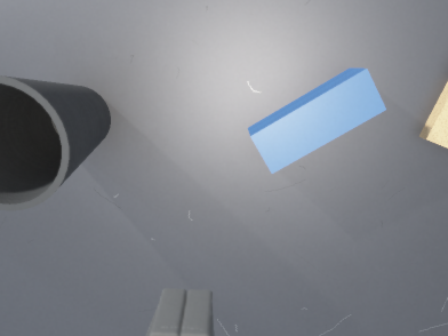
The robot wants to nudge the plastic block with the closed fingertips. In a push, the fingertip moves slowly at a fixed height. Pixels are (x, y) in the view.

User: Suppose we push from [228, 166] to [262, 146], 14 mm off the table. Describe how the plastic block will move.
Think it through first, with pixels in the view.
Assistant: In the view, it goes mostly right.
The center of mass is at [311, 119].
The push's line passes through the center of mass.
Pushing right, through the center of mass, slides it with almost no turn.
Answer: It slides along with almost no turn.
